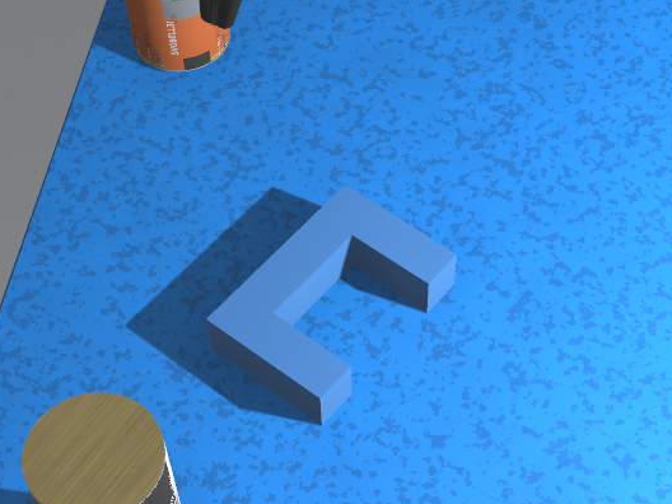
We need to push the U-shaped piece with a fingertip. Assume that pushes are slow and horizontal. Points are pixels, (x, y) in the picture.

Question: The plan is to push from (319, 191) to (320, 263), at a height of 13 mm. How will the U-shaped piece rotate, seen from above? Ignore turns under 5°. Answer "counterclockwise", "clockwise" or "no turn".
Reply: clockwise
